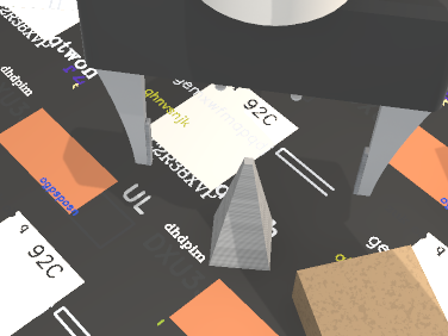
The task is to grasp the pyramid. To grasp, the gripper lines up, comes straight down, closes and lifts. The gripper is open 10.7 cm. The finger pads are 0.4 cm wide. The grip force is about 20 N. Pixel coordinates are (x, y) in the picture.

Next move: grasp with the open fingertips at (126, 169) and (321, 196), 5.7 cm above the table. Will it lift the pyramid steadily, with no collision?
Yes
